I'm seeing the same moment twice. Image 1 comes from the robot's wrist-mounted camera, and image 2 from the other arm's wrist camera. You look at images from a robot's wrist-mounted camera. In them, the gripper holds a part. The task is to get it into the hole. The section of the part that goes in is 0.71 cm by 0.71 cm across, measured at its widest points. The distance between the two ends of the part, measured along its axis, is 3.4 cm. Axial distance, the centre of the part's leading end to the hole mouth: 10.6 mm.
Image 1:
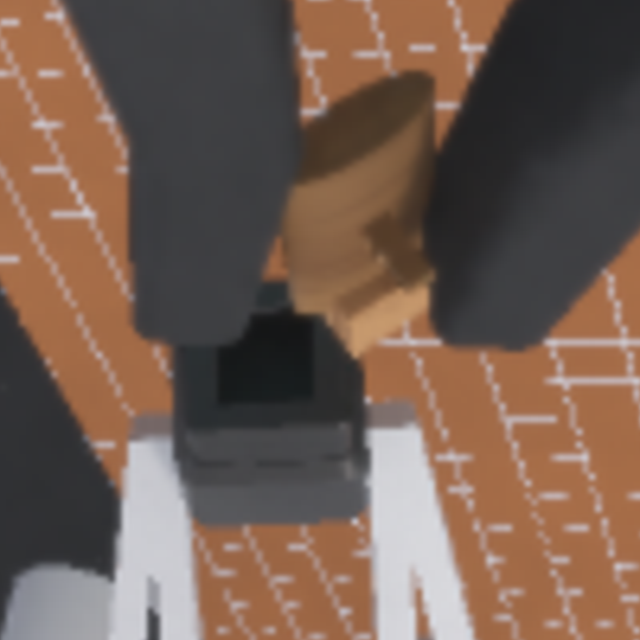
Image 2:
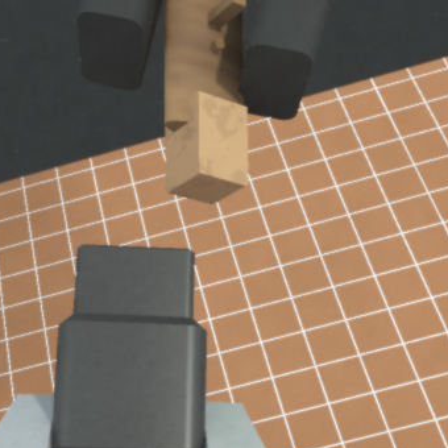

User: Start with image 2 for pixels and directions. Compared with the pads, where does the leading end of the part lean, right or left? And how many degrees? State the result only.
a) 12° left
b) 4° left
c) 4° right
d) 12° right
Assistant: d

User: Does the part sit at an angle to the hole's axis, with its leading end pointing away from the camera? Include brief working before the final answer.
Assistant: Leading end at [206, 189]
20 mm back along its center line: [204, 37]
If it were straight, that would be at [209, 43]
The difference has a component of 6.2 px towards the camera
At about 5.07 px/mm, that's 6.2 / 5.07 = 1.2 mm
Its tail end leans asin(1.2 / 20) = 3° that way, so its leading end points away from the camera
Final answer: yes

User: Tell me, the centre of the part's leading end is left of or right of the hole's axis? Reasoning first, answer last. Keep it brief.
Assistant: Leading end at [206, 189], hole at [135, 267]
Gap along the axis ≈ 10.6 mm
Pushed straight in, it lands at [204, 272]
Its miss has a component of 69.5 px right
Scale that way ≈ 8.63 px/mm
Offset = 69.5 / 8.63 = 8.1 mm
Final answer: right

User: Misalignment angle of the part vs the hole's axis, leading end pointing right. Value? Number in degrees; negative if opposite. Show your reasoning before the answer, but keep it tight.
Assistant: Leading end at [206, 189]
20 mm back along its center line: [204, 37]
If it were straight, that would be at [209, 43]
The difference has a component of 5.1 px left
At about 8.06 px/mm, that's 5.1 / 8.06 = 0.6 mm
Its tail end leans asin(0.6 / 20) = 2° that way, so its leading end points right
Final answer: +2

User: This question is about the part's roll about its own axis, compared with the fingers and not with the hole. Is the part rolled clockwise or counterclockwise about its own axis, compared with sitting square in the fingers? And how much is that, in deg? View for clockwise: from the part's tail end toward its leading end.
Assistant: 32° counterclockwise

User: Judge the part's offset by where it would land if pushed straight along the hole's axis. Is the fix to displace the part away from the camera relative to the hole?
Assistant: No

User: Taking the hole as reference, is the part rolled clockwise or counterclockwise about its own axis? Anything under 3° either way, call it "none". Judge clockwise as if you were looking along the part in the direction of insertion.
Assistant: counterclockwise

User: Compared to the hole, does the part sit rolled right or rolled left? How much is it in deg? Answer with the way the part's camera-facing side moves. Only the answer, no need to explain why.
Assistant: 31° right

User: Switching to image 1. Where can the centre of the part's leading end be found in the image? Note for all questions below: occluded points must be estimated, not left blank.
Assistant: [366, 294]

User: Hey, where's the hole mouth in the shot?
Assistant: [262, 354]

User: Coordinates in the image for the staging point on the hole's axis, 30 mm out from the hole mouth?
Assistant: [244, 207]

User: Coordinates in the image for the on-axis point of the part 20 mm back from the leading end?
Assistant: [358, 205]

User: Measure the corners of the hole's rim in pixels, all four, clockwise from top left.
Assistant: [211, 311], [308, 306], [314, 397], [216, 402]

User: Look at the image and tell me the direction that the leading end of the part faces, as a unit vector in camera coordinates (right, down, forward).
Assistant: [0.21, 0.34, 0.92]

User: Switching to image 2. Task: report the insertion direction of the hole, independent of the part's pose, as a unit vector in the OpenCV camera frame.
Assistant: [-0.04, 0.97, -0.25]

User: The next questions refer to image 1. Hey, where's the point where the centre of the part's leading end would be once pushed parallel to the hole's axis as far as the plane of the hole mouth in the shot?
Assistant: [365, 341]
